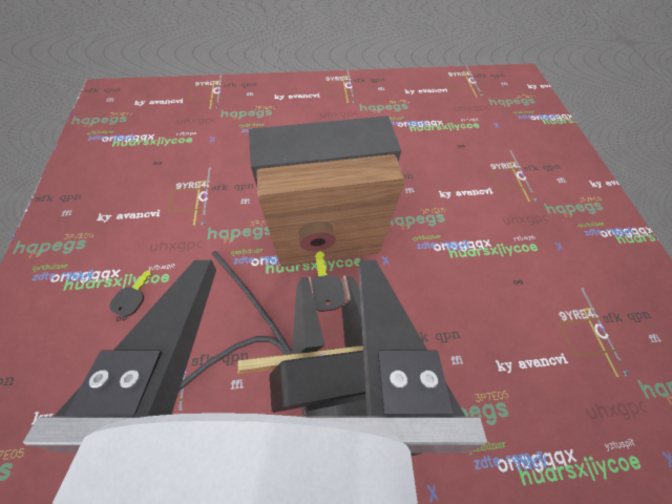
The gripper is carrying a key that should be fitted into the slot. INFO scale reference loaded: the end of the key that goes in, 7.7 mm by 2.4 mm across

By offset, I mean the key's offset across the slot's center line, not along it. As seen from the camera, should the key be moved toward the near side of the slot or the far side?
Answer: far
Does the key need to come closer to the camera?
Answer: No.
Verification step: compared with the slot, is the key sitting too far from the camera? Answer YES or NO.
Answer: NO
